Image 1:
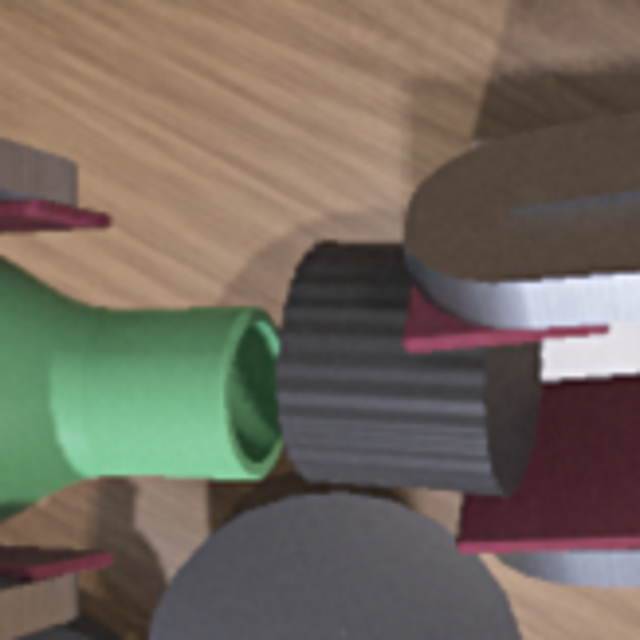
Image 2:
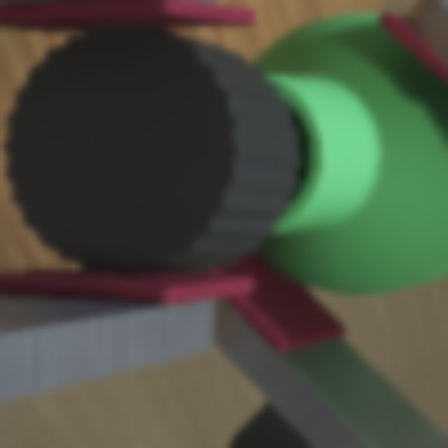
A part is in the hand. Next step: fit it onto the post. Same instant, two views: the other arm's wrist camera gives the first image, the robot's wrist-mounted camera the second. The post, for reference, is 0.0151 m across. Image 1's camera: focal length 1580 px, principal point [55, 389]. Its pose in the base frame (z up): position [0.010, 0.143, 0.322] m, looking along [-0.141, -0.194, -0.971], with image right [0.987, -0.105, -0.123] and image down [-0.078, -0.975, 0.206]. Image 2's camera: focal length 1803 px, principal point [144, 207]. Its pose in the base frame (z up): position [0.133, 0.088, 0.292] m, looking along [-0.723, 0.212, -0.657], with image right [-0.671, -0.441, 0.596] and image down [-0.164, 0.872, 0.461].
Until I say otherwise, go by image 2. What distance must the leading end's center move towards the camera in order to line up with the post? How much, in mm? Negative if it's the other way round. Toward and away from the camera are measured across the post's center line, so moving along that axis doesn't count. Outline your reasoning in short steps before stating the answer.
Image 2: leading end at [190, 157], post at [247, 154]
Image 1: leading end at [319, 360], post at [258, 392]
Let g be the gap along the axis, d the offset away from image 2's camera, and s the offset downward in image 2
s ≈ 0.3 mm
In image 2 it looks 5.2 mm out along the axis: 0.34 g + 0.94 d = 5.2
In image 1 it looks 5.2 mm out along the axis: 0.92 g + 0.29 d - 0.26 s = 5.2
Solving: g = 4.5 mm, d = 3.9 mm
Answer: 3.9
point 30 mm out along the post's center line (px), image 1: [619, 396]
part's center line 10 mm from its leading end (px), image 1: [433, 365]
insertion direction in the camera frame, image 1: [-0.86, -0.01, 0.51]
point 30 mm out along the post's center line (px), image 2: [115, 154]
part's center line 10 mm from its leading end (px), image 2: [148, 152]
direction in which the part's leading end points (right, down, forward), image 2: [0.38, 0.02, 0.92]
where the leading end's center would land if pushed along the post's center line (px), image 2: [208, 157]
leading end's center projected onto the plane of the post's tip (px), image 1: [271, 361]
